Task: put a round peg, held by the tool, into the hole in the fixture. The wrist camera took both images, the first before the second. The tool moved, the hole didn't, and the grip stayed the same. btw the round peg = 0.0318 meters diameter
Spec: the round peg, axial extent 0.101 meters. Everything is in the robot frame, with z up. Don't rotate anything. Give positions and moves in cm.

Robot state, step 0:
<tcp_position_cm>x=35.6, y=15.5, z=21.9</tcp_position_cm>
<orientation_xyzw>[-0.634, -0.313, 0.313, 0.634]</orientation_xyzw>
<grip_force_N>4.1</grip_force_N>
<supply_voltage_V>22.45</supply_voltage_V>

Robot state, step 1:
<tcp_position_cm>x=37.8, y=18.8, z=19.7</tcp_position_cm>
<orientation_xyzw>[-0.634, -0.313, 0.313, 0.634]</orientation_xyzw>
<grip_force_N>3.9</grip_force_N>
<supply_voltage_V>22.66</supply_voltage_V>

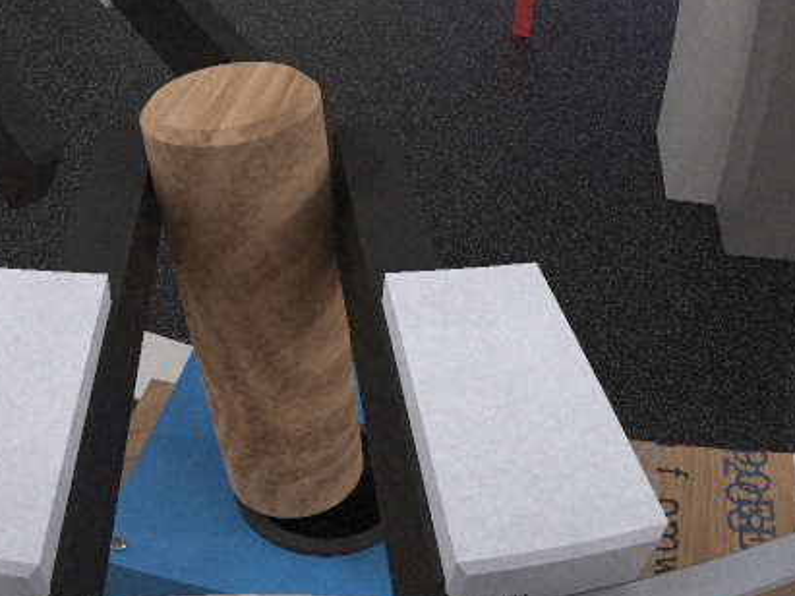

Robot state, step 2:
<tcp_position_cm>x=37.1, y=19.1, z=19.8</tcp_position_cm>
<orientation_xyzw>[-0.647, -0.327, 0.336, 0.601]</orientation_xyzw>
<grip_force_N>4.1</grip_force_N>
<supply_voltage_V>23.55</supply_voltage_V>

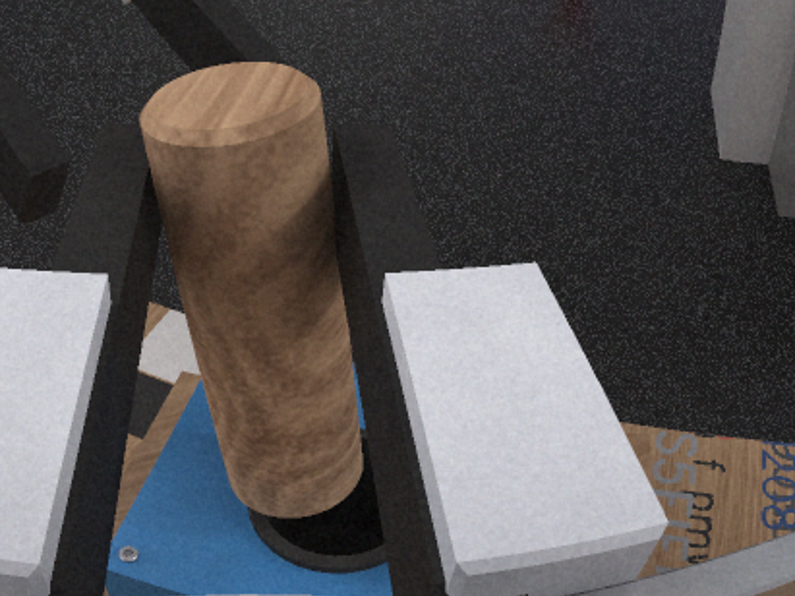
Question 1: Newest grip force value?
4.1 N
